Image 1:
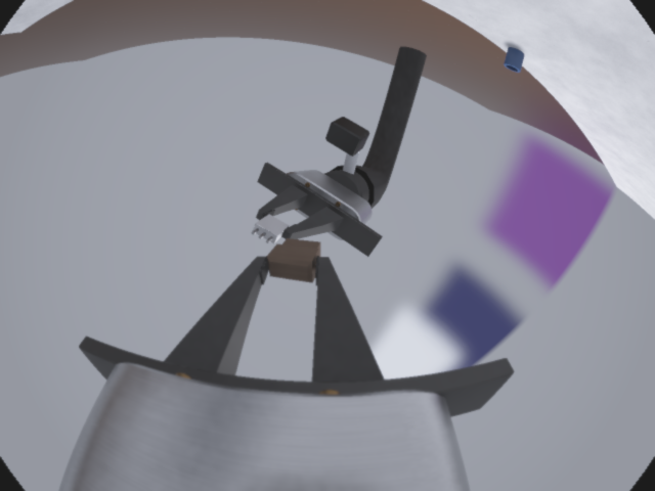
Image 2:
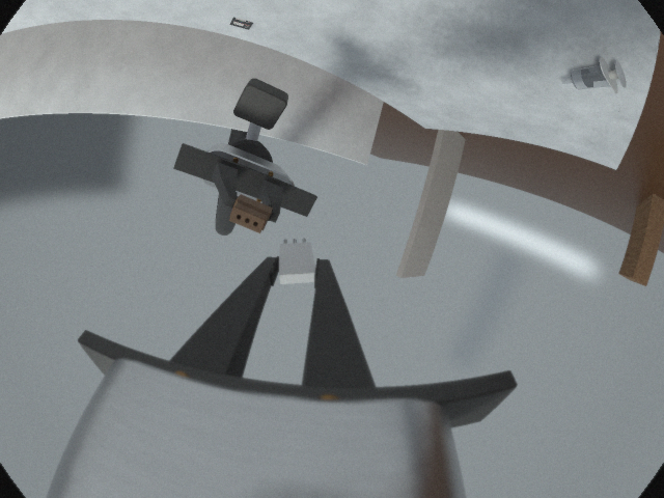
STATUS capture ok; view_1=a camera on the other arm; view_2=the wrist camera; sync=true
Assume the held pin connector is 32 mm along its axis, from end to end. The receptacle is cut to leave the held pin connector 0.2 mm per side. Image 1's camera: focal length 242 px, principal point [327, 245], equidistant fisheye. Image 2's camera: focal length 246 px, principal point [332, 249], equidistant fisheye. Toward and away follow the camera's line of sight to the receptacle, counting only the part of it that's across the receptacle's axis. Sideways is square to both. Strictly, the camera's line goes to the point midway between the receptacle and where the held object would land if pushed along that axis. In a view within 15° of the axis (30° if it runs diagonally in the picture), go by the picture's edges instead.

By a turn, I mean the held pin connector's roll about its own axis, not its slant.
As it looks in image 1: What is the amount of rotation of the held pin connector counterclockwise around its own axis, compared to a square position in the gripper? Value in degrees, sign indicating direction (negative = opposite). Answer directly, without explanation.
+1

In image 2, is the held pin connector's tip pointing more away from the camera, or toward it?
away
